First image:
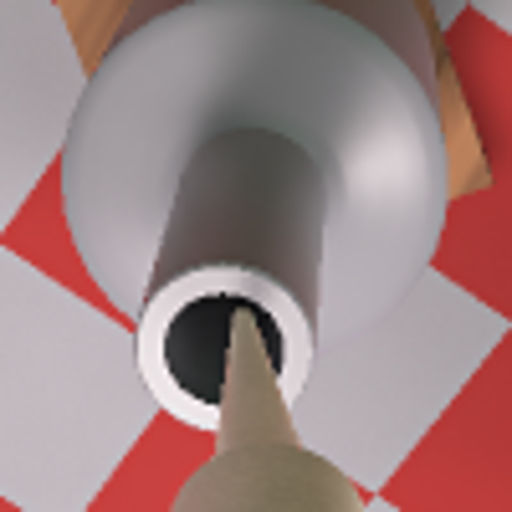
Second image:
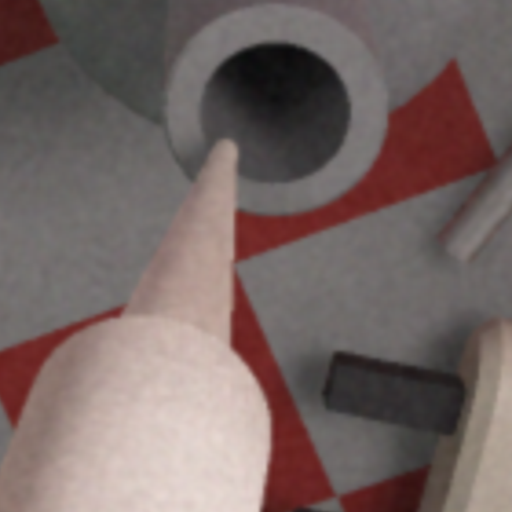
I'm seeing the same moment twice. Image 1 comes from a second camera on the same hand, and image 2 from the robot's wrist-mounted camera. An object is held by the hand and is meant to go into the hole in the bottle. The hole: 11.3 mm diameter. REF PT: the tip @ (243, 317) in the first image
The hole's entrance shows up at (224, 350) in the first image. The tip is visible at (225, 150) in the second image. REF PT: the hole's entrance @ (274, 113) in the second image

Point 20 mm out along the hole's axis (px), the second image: (281, 214)
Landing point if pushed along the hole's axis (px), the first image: (244, 310)
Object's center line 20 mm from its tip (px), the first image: (251, 396)
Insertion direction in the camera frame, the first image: [-0.05, -0.30, 0.95]
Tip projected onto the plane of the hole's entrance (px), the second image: (225, 142)
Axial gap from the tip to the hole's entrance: 2 mm
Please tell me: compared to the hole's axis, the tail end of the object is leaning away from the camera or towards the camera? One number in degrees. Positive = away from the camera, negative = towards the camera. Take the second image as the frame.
-1
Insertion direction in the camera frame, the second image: [0.07, -0.31, 0.95]
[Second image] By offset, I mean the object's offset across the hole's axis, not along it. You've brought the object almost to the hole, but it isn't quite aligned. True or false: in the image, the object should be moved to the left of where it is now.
False
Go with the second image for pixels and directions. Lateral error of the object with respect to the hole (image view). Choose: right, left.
Left
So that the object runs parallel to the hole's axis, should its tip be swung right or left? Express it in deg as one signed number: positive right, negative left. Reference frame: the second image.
-5
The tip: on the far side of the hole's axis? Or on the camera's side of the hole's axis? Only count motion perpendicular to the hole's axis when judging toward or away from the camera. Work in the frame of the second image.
Far side
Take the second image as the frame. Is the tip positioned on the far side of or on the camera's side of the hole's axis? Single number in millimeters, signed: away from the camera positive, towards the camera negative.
2
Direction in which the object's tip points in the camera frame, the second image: [0.17, -0.29, 0.94]
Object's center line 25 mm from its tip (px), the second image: (189, 279)
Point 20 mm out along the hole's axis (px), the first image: (208, 438)
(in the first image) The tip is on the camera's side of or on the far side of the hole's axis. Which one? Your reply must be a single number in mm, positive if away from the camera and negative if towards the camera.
-4
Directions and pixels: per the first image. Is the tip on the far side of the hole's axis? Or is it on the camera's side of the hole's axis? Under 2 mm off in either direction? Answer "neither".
Camera's side
